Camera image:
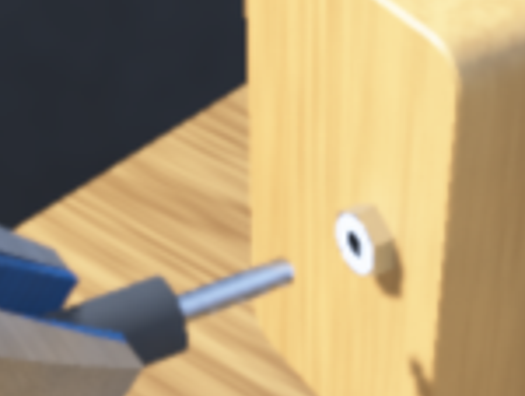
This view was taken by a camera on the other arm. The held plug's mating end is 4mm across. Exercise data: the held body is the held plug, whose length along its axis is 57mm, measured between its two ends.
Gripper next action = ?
It's lined up and straight, so guide it straight in.
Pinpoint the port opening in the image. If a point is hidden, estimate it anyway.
x=354, y=244
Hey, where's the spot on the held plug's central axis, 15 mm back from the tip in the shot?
x=190, y=306
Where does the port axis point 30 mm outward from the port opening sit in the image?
x=161, y=319
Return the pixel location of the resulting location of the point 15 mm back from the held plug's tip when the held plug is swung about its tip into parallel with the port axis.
x=191, y=307
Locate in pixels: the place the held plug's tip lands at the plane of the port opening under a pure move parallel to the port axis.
x=354, y=244
